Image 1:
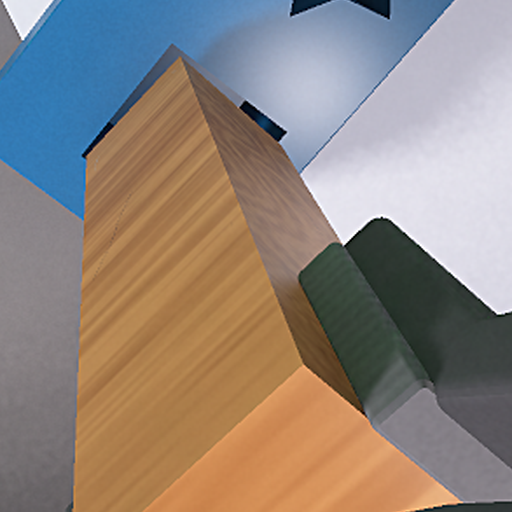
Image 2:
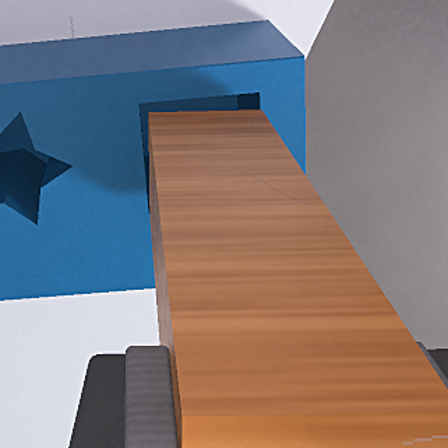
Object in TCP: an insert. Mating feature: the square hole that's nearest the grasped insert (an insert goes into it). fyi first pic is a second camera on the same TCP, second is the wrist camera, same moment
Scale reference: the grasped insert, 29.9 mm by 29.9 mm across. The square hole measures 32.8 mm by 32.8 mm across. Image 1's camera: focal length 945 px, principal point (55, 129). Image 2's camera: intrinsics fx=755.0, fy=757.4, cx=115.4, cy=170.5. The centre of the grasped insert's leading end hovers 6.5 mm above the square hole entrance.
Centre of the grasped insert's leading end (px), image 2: (204, 164)
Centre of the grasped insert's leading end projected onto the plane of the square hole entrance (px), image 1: (181, 142)
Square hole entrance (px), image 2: (202, 154)
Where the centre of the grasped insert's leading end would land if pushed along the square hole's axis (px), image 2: (202, 156)
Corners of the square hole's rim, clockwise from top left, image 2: (138, 103), (259, 92), (263, 203), (148, 213)
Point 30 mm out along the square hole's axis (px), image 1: (192, 187)
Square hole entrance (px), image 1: (183, 144)
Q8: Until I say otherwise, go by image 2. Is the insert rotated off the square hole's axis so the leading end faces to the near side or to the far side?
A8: Far side
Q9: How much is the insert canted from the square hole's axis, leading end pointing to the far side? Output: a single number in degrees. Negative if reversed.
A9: 2
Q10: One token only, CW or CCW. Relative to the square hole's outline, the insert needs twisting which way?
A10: CCW
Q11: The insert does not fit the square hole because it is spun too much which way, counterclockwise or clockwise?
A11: clockwise
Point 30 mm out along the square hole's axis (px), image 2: (214, 197)
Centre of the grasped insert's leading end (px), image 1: (183, 150)
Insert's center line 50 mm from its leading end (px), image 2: (228, 243)
